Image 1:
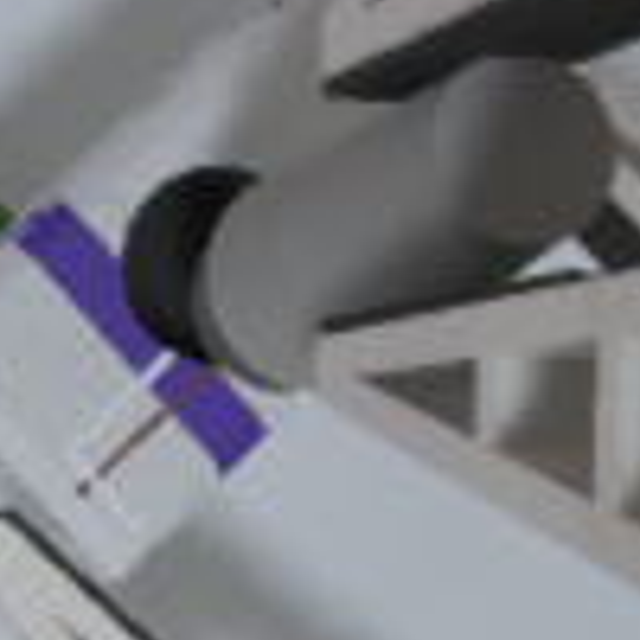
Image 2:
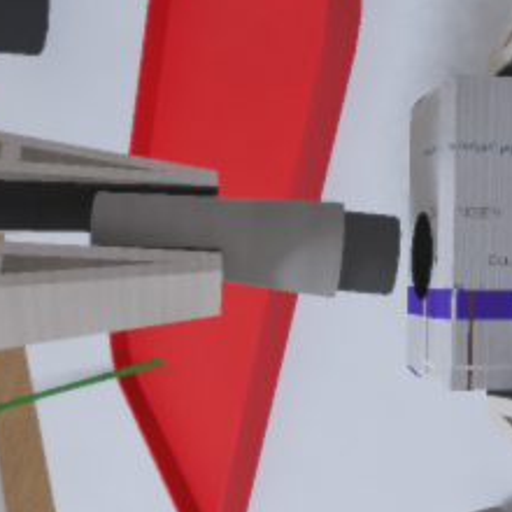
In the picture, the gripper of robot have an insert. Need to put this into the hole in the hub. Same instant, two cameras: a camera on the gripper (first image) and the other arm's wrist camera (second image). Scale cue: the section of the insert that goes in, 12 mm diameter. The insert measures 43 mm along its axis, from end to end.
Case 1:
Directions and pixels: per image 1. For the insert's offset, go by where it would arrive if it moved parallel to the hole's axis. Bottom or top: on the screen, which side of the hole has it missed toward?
bottom
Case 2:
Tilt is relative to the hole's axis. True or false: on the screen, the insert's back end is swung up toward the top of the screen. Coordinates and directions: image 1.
True
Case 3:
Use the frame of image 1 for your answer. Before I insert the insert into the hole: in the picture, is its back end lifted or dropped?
Lifted
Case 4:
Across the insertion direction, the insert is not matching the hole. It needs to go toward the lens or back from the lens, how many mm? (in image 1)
Toward the lens, 2 mm.
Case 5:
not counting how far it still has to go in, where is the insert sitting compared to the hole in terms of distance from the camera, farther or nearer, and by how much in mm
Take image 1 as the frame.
farther, 2 mm
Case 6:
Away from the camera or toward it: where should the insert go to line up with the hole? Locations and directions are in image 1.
Toward it
